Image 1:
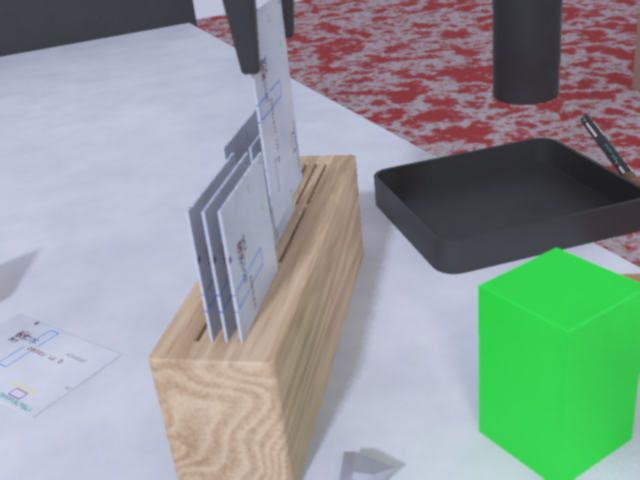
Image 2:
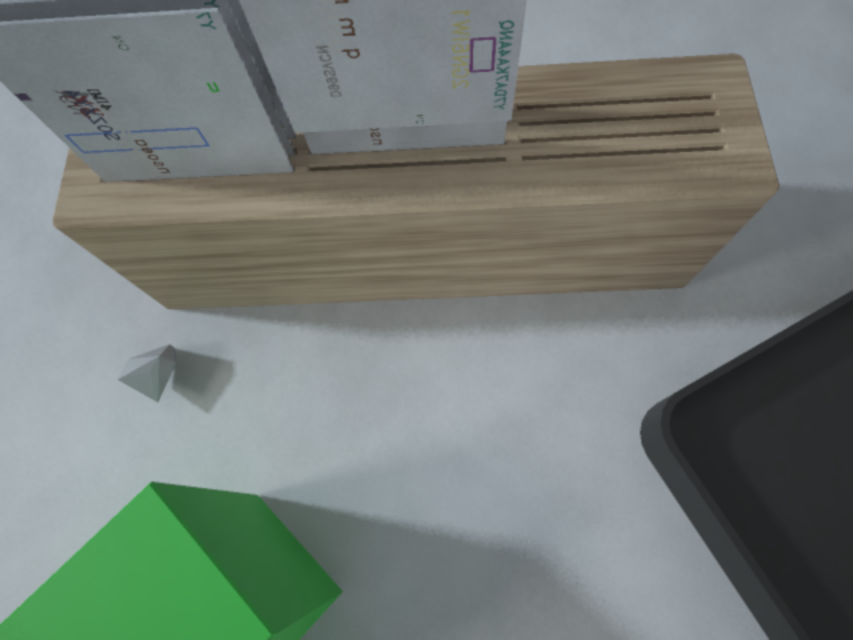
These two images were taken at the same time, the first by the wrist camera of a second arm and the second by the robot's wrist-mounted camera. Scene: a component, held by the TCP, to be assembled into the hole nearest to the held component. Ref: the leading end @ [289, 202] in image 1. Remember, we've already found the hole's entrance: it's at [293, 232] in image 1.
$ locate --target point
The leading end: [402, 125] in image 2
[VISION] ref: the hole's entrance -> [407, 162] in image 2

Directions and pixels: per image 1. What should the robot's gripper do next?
It's lined up and straight, so guide it straight in.
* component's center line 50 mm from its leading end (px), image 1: [274, 93]
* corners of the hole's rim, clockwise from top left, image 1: [303, 208], [306, 208], [281, 260], [278, 260]
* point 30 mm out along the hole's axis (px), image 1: [285, 172]
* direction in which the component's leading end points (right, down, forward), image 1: [0.10, 0.89, 0.45]
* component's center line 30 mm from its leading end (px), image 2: [387, 25]
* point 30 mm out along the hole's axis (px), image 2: [395, 82]
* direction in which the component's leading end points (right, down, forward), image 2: [0.05, 0.34, 0.94]
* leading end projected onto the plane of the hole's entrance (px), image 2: [407, 162]
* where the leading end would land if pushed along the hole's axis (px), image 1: [292, 232]
